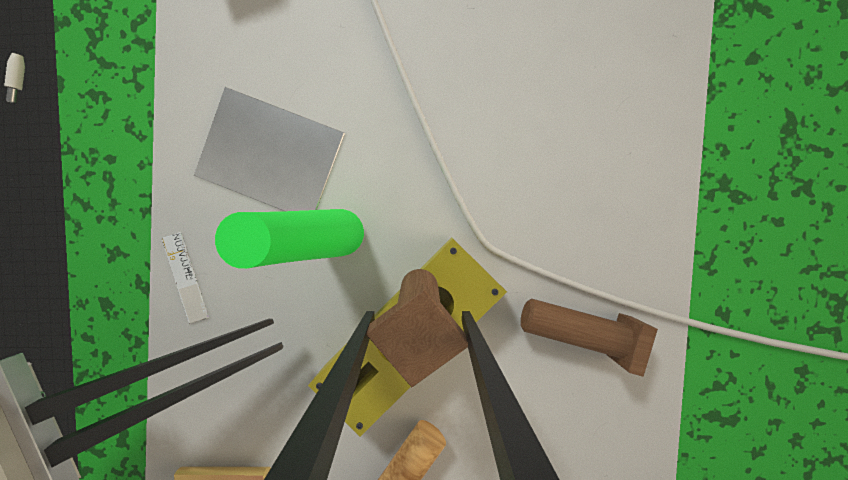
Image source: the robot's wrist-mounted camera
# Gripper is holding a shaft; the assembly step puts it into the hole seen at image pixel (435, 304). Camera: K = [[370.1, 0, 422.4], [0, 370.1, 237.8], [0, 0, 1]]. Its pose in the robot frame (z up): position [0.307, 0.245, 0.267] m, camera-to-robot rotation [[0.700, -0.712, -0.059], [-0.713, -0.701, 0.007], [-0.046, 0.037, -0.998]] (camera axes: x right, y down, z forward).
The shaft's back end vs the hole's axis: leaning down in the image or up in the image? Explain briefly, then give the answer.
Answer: Tip at (419, 285)
50 mm back along its center line: (418, 315)
If it were straight, that would be at (413, 302)
The difference has a component of 13.4 px down in the image
At about 2.01 px/mm, that's 13.4 / 2.01 = 6.7 mm
Its back end leans asin(6.7 / 50) = 8° that way, so its tip points up in the image
So: down

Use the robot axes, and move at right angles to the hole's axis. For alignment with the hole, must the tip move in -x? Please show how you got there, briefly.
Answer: Move right ≈ 10.0 mm, along [0.70, -0.71, 0.00]
Move down in the image ≈ 12.4 mm, along [-0.71, -0.70, 0.00]
x: 10.0 × 0.7 + 12.4 × -0.71 = -1.8 mm
So: yes

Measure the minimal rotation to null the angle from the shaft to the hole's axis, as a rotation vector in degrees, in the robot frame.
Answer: [-7, 4, 0]

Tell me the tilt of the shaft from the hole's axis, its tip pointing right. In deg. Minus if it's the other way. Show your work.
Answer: Tip at (419, 285)
50 mm back along its center line: (418, 315)
If it were straight, that would be at (413, 302)
The difference has a component of 4.7 px right
At about 2.02 px/mm, that's 4.7 / 2.02 = 2.3 mm
Its back end leans asin(2.3 / 50) = 3° that way, so its tip points left
So: -3

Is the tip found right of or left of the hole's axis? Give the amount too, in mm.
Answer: left, 10.0 mm

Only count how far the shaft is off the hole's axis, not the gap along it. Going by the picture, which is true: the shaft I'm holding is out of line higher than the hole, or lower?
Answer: higher

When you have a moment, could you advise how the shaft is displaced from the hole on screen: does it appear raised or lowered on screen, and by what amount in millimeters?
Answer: Raised, 12.4 mm

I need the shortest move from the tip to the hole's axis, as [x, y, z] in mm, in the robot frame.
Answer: [-1.9, -15.9, 0.0]
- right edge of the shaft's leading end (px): (434, 285)
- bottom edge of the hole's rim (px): (435, 323)
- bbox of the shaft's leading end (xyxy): [404, 271, 434, 300]
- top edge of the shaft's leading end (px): (419, 271)
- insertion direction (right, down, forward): [0.05, -0.04, 1.00]
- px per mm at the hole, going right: 1.6
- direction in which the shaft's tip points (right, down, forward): [0.00, -0.17, 0.99]

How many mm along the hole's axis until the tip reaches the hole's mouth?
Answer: Unclear when looking along the axis: roughly 0 to 20 mm. A side view would settle it.
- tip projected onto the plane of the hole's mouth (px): (419, 285)
